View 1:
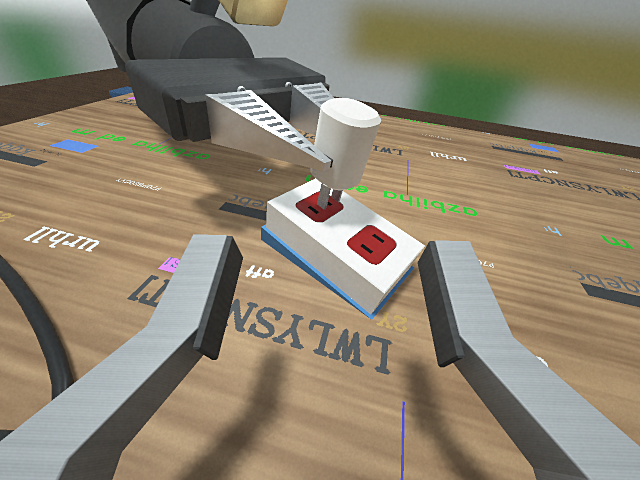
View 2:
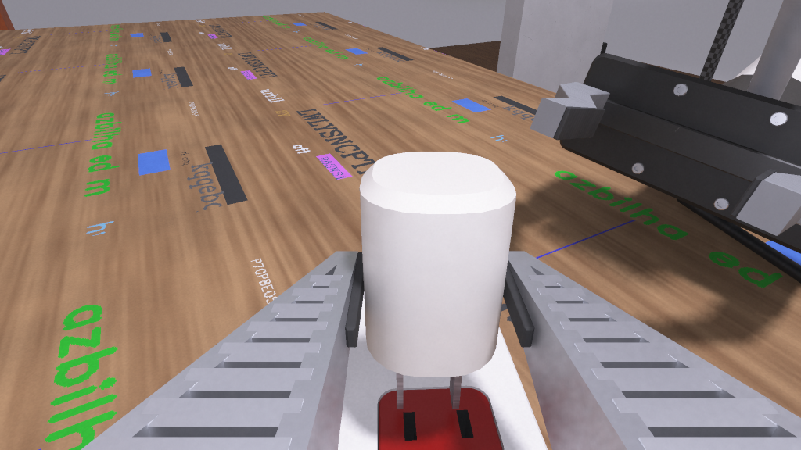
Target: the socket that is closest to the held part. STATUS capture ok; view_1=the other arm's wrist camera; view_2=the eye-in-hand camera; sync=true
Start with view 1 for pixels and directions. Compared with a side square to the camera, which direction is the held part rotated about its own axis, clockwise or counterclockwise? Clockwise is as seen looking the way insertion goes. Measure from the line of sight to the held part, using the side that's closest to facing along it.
clockwise

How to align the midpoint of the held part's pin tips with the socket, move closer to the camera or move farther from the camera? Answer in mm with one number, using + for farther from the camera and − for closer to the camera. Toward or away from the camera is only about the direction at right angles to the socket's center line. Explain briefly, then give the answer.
View 1: tip at (328, 203), socket at (320, 205)
View 2: tip at (426, 399), socket at (437, 424)
Let g be the gap along the axis, d the offset away from view 1's camera, and s the offset to the right in view 1
s ≈ 4.5 mm
In view 1 it looks 2.7 mm out along the axis: 0.78 g + 0.62 d - 0.01 s = 2.7
In view 2 it looks 5.1 mm out along the axis: 0.63 g - 0.52 d + 0.58 s = 5.1
Solving: g = 3.7 mm, d = -0.3 mm
Answer: +0.3

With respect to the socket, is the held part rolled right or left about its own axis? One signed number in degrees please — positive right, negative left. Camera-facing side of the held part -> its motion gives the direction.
-3

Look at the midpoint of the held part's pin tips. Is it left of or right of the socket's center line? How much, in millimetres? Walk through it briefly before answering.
Tip at (328, 203), socket at (320, 205)
Gap along the axis ≈ 3.7 mm
Pushed straight in, it lands at (327, 207)
Its miss has a component of 7.2 px right
Scale that way ≈ 1.6 px/mm
Offset = 7.2 / 1.6 = 4.5 mm
Answer: right, 4.5 mm
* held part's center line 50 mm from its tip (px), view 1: (349, 121)
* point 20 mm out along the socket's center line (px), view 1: (326, 178)
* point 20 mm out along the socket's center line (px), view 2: (441, 358)
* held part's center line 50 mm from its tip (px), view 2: (435, 203)
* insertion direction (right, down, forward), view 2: [0.00, 0.90, 0.44]
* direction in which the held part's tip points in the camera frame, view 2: [0.00, 0.90, 0.44]
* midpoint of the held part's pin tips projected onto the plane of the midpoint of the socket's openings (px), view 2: (426, 410)
